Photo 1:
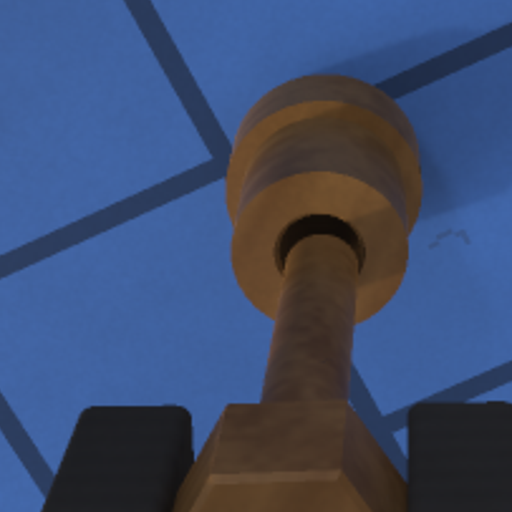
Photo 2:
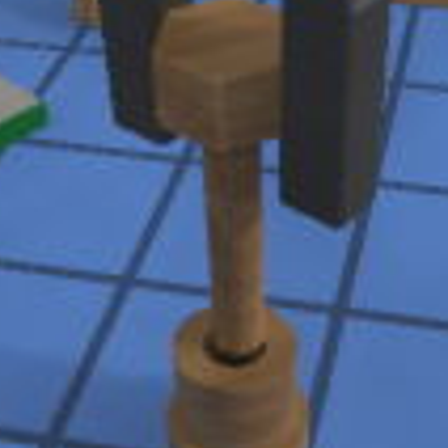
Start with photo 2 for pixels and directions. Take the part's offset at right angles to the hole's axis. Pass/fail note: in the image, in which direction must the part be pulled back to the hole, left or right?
Left
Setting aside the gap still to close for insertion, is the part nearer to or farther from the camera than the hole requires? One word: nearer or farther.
farther
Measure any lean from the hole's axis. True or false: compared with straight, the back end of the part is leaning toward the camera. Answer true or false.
true
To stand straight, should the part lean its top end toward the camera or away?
away
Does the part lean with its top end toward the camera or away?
toward
